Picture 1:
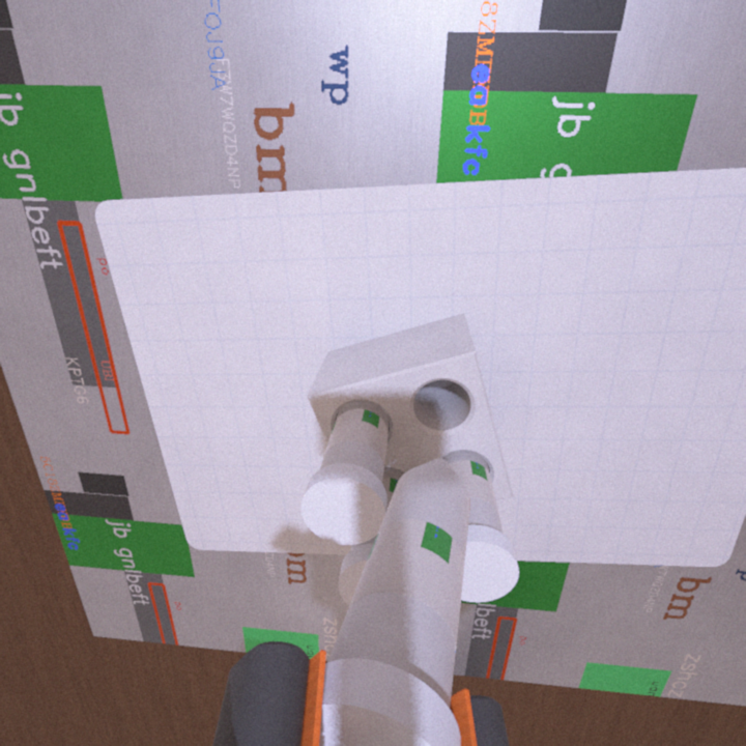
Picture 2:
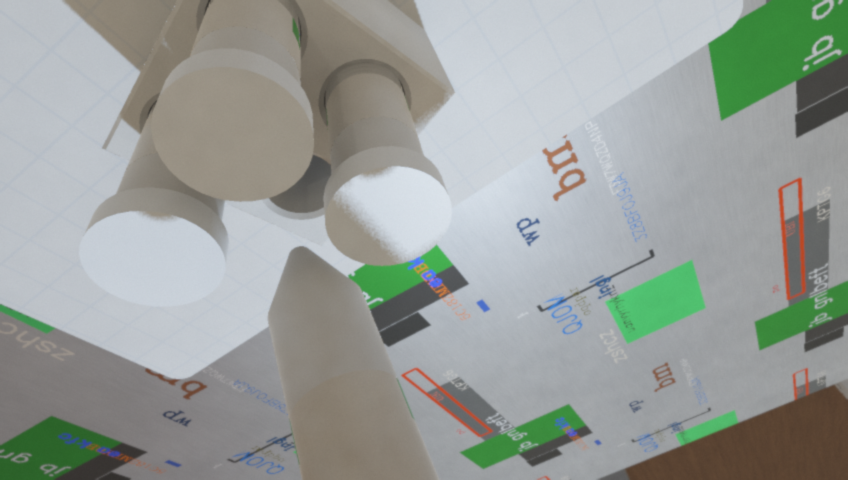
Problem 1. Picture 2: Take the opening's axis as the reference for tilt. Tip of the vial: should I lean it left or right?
Right.
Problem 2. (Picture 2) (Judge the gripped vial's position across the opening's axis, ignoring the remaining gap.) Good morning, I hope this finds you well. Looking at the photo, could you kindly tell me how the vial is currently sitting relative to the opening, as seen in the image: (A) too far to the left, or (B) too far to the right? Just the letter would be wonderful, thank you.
A
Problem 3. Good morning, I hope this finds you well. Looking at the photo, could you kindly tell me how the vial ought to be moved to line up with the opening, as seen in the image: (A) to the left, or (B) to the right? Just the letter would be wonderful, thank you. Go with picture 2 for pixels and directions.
B
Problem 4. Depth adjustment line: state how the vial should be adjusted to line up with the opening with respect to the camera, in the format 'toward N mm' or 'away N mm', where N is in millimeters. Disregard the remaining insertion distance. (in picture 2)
away 4.8 mm
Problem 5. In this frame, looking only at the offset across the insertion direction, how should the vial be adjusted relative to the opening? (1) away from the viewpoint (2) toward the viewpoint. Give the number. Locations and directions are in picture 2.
1
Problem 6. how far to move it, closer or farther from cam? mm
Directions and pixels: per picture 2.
farther, 4.8 mm
